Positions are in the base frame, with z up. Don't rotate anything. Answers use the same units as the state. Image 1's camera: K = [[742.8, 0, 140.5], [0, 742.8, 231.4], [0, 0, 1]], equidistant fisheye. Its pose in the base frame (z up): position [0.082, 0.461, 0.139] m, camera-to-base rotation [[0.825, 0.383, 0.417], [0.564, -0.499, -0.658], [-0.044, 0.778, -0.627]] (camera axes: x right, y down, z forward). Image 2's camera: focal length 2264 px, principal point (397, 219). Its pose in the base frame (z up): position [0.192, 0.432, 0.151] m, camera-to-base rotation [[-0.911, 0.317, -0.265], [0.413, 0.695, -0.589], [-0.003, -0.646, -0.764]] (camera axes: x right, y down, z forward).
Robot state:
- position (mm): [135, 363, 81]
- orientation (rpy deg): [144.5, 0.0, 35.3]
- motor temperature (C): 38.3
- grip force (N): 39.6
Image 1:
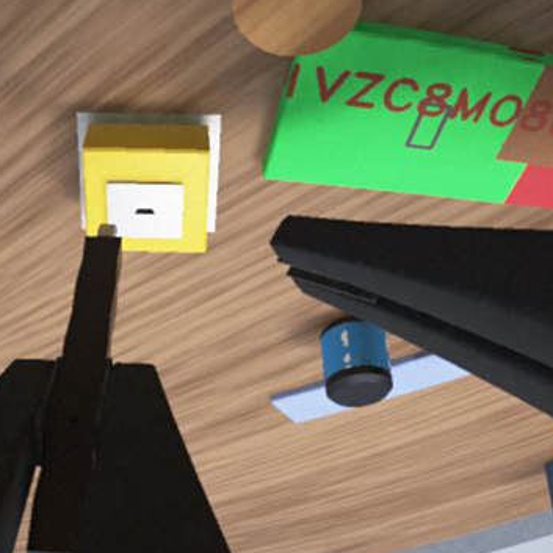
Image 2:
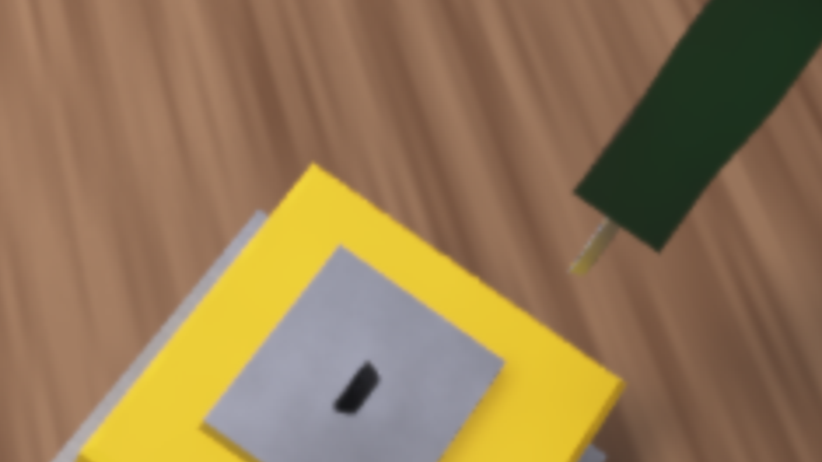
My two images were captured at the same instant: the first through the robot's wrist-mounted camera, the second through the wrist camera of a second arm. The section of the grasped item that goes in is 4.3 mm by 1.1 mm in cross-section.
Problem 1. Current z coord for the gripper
81 mm
